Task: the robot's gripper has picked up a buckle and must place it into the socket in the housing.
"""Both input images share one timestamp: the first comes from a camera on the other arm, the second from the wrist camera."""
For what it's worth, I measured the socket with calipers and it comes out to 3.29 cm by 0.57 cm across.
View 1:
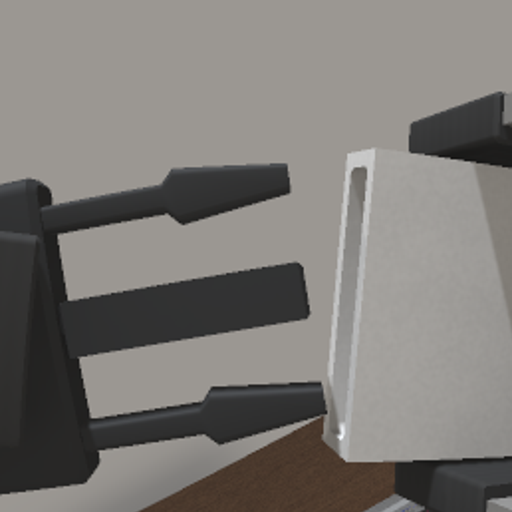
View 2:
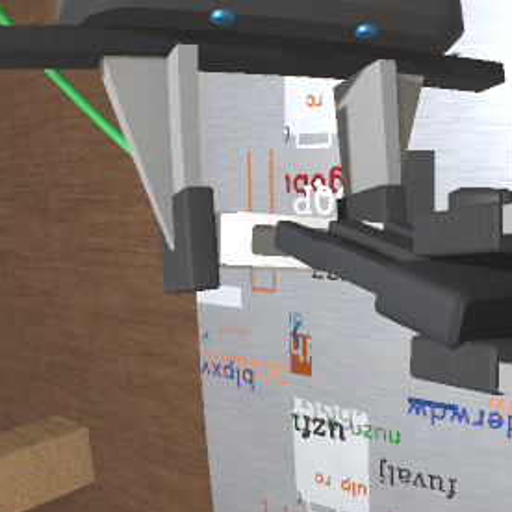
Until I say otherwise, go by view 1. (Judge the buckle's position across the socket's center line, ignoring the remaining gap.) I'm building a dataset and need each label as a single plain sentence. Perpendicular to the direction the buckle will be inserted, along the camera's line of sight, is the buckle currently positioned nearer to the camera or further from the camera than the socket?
It is positioned nearer to the camera.
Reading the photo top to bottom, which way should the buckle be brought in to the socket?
Toward the bottom
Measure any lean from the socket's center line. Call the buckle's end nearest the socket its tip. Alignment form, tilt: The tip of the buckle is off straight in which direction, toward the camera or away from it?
The tip is off straight by 16° toward the camera.
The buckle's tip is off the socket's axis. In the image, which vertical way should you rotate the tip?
Down
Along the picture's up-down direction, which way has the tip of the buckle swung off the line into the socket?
Upward
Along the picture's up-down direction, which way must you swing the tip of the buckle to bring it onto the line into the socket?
Downward
